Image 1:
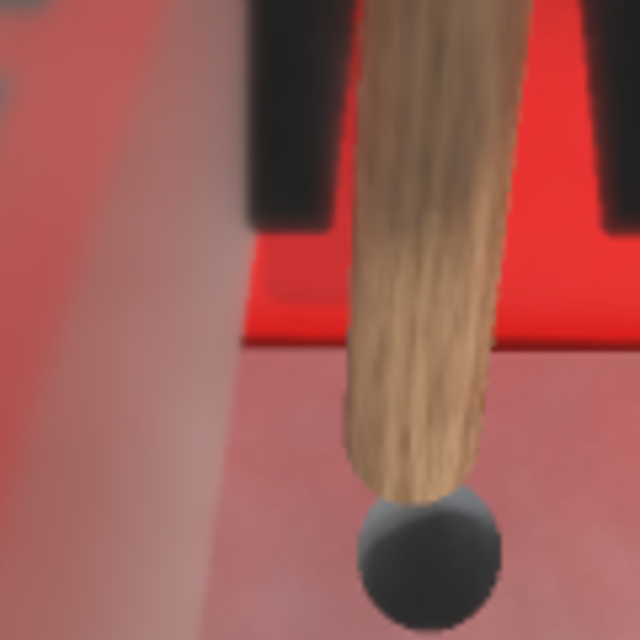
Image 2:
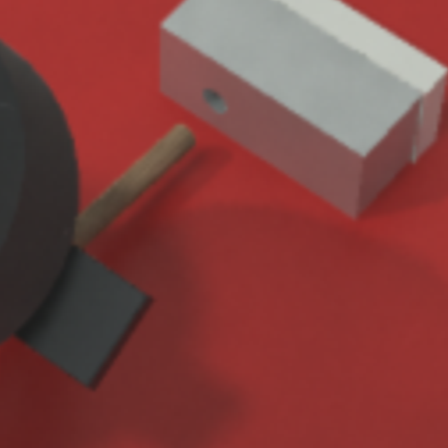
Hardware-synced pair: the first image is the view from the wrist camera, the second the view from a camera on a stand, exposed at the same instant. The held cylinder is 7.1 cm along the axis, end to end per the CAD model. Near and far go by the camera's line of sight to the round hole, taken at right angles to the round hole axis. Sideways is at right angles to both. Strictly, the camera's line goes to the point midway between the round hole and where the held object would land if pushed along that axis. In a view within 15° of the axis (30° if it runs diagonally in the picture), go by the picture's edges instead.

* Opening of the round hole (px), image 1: [429, 551]
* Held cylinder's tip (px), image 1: [412, 432]
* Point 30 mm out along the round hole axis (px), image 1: [424, 274]
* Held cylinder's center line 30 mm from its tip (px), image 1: [438, 113]
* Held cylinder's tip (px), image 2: [185, 135]
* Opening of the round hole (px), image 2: [214, 101]
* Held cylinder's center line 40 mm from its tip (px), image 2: [84, 229]
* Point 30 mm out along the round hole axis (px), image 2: [144, 173]
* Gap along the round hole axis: 13 mm
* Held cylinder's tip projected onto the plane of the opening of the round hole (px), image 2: [217, 103]
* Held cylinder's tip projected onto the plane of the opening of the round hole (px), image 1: [415, 546]

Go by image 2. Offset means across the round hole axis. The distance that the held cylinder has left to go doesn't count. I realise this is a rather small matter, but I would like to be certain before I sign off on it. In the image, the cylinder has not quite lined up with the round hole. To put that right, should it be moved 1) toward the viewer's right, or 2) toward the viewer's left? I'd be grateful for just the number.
2

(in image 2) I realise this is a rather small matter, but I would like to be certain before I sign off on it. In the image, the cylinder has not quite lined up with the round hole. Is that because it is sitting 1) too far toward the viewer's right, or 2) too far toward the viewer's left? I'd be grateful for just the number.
1

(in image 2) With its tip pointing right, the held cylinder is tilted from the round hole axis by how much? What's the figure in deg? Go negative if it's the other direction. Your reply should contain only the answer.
+3

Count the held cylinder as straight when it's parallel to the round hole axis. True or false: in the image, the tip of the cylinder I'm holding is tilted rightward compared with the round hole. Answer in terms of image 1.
False

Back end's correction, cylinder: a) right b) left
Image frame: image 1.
b
